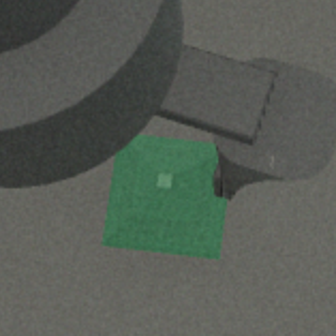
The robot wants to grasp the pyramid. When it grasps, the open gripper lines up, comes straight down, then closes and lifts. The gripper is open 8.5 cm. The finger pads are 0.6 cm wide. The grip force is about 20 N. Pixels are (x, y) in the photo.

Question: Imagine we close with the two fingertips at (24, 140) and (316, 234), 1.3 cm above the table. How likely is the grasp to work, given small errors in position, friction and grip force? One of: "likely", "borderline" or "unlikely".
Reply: unlikely
